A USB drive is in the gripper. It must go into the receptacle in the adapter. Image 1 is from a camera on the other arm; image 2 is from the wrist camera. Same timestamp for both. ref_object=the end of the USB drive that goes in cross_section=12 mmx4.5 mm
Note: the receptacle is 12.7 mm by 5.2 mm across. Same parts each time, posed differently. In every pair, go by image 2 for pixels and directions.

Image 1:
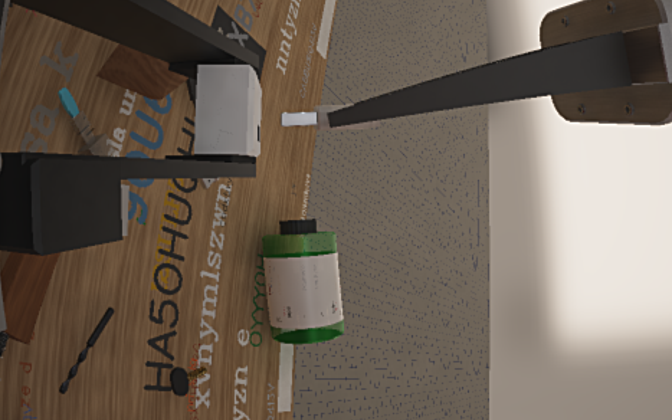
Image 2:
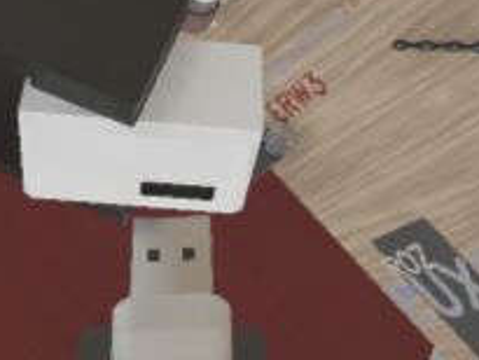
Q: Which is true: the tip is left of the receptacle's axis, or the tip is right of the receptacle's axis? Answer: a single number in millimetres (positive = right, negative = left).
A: -0.5
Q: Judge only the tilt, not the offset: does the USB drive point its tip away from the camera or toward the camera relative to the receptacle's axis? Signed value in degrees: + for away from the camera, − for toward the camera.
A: 3.3
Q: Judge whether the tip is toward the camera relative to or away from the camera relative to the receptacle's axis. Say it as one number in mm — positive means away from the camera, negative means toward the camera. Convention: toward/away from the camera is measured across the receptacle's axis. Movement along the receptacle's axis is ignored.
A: -4.8
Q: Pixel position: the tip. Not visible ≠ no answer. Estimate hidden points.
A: (172, 224)
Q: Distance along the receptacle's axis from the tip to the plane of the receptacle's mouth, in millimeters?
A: 7.5 mm

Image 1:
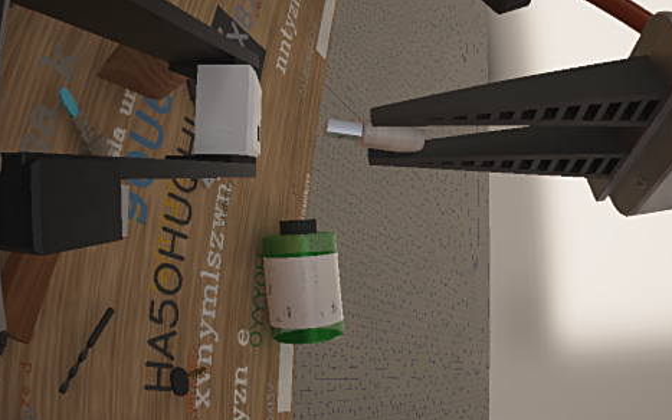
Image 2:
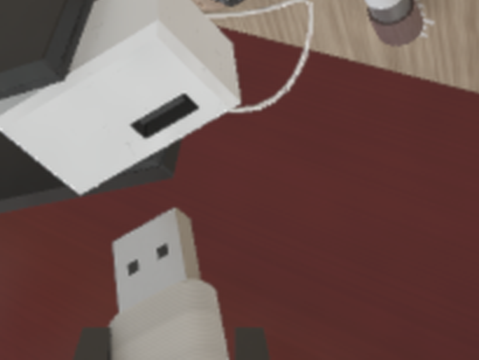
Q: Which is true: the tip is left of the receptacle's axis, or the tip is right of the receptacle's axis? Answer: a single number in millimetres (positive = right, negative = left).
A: -2.9
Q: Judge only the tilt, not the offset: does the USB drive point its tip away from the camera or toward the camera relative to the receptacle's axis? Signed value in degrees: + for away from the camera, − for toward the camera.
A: -3.8
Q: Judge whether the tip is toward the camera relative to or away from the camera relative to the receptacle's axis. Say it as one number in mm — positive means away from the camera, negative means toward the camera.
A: -0.5
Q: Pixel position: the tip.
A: (151, 229)
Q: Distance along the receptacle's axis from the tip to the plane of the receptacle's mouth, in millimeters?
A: 22.7 mm

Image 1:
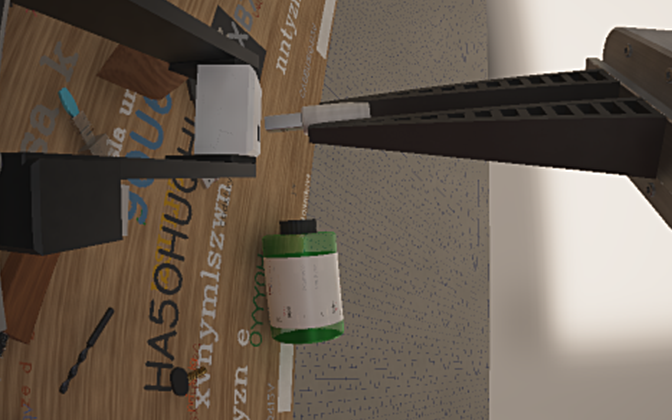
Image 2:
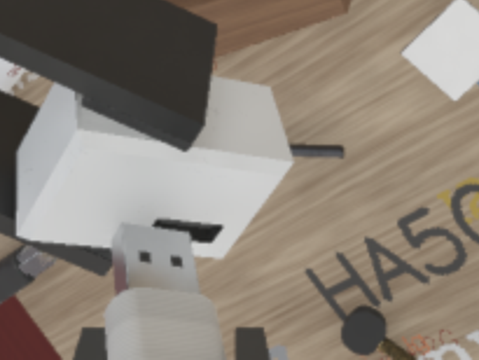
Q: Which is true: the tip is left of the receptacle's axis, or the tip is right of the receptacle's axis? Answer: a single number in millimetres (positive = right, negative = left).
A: -5.7
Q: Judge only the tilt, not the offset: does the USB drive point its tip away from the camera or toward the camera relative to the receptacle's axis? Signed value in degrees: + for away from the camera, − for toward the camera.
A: 6.7
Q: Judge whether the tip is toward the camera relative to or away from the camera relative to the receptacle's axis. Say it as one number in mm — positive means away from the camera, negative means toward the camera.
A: -5.8
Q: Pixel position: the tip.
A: (150, 236)
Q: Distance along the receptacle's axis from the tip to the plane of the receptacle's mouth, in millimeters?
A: 3.1 mm

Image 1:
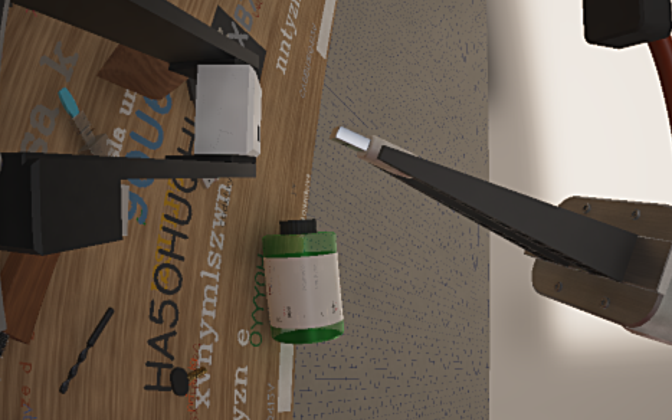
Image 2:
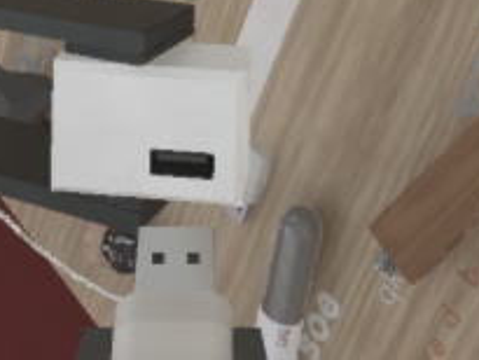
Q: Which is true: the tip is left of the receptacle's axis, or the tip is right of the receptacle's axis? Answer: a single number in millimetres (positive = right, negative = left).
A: 2.9
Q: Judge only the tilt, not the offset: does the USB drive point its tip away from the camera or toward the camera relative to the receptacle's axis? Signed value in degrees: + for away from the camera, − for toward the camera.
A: -20.6
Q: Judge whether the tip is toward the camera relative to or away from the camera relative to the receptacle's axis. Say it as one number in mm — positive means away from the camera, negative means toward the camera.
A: -1.9
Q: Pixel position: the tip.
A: (177, 235)
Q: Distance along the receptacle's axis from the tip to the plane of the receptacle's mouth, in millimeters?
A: 26.3 mm

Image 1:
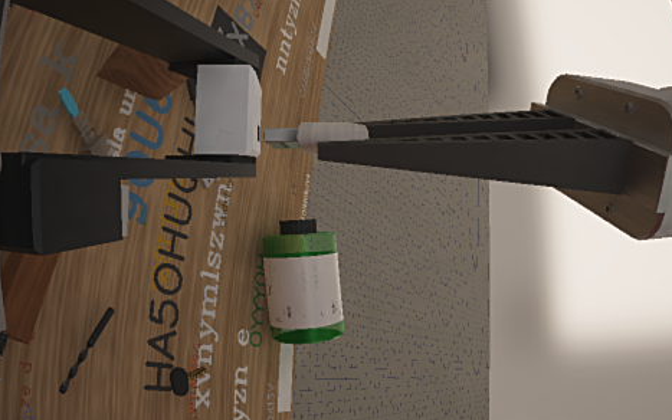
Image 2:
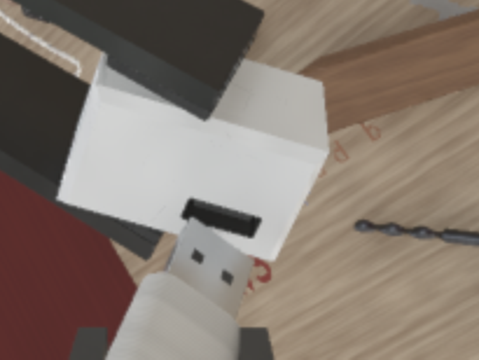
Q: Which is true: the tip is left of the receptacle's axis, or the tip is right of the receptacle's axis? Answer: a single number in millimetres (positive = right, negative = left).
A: -0.4
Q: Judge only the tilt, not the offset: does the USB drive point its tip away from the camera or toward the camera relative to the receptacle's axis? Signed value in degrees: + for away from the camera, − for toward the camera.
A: 3.7
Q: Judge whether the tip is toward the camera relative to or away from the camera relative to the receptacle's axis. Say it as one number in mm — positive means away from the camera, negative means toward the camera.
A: 1.6
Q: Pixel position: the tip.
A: (217, 245)
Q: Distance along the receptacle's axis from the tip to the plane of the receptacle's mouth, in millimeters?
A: 3.7 mm
